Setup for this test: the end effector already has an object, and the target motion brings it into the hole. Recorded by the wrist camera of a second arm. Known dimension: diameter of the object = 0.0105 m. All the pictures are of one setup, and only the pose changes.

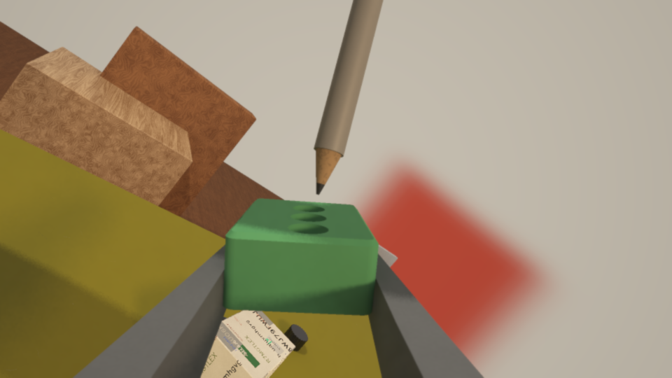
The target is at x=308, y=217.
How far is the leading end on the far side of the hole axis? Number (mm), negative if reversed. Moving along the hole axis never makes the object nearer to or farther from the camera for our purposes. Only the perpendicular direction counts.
-3
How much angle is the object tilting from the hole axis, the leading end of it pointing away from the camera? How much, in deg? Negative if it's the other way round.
-14
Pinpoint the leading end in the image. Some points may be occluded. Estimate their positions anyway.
x=317, y=194
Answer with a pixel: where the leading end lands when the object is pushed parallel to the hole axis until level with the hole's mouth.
x=315, y=219

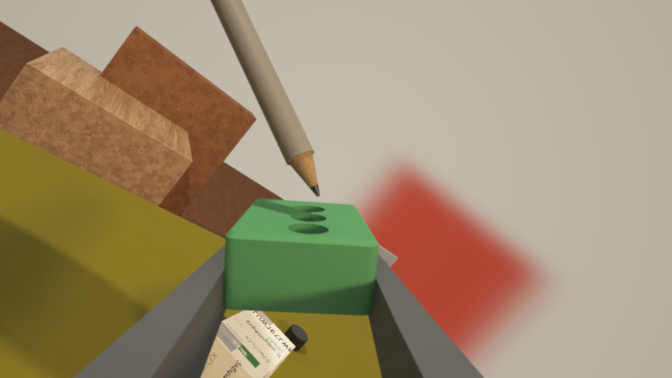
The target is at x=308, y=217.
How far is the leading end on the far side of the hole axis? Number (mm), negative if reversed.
0
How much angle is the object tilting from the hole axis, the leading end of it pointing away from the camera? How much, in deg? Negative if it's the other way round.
-19
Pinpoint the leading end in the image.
x=318, y=196
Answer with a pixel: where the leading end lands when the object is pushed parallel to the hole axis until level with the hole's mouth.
x=317, y=217

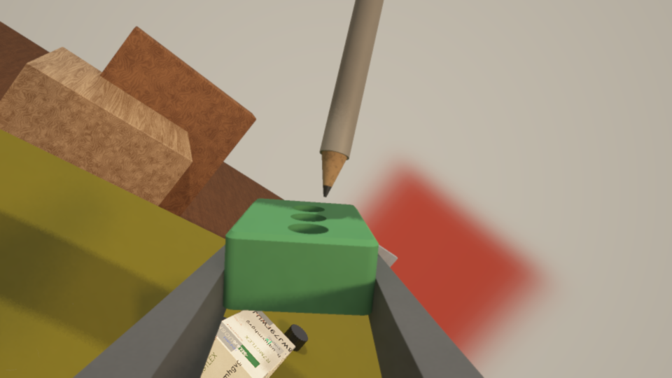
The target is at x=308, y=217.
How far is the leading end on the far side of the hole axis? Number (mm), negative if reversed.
-2
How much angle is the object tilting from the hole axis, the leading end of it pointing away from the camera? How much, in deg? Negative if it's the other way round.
-19
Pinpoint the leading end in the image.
x=324, y=196
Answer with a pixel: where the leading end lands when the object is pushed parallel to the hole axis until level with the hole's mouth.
x=323, y=219

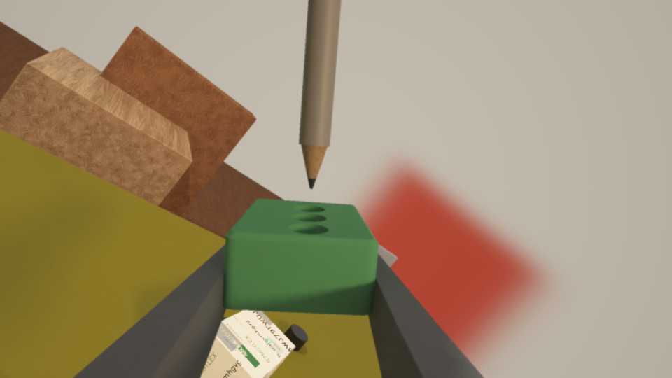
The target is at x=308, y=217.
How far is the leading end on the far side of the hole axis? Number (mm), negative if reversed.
0
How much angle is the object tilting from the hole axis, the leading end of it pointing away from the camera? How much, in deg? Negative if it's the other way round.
0
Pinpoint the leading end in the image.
x=311, y=188
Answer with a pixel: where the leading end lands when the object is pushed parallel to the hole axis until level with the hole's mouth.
x=309, y=217

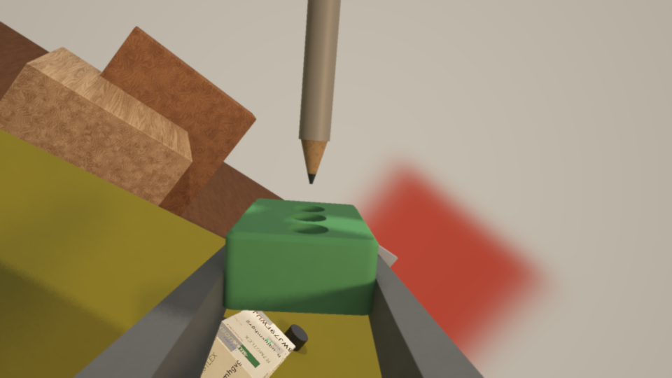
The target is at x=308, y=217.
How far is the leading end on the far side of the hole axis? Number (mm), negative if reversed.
0
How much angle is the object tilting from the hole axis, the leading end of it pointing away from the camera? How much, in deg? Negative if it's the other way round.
0
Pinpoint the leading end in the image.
x=311, y=184
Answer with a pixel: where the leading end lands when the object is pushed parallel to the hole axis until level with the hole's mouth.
x=308, y=217

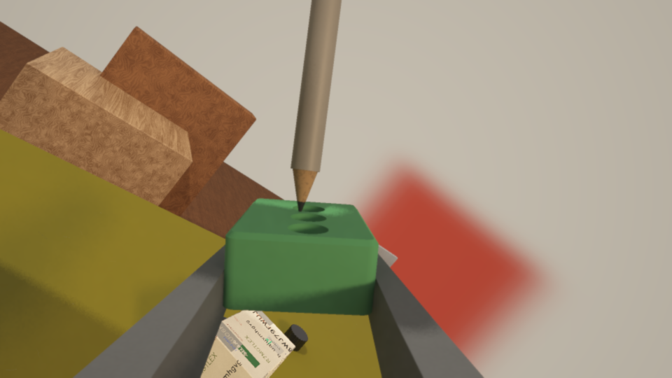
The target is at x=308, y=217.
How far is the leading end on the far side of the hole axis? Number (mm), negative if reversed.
4
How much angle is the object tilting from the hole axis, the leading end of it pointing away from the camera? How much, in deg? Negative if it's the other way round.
-7
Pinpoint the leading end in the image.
x=299, y=211
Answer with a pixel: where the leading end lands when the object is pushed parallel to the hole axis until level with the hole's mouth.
x=299, y=214

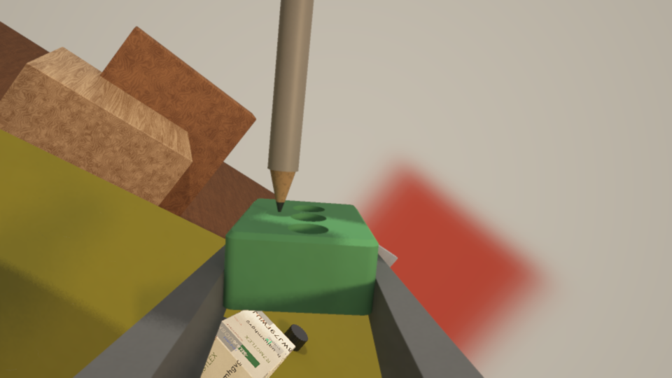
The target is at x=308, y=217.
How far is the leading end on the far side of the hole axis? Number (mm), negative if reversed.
3
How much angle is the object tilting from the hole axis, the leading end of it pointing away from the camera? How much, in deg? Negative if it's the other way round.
1
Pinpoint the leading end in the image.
x=279, y=211
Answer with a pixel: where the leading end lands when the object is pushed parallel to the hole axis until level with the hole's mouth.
x=279, y=214

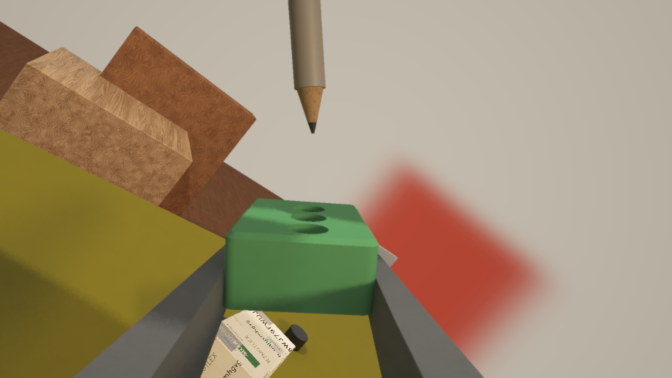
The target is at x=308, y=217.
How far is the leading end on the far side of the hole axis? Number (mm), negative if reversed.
2
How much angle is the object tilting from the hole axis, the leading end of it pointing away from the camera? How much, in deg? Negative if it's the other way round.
-1
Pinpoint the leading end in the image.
x=312, y=133
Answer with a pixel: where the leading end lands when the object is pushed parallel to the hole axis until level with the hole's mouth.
x=307, y=216
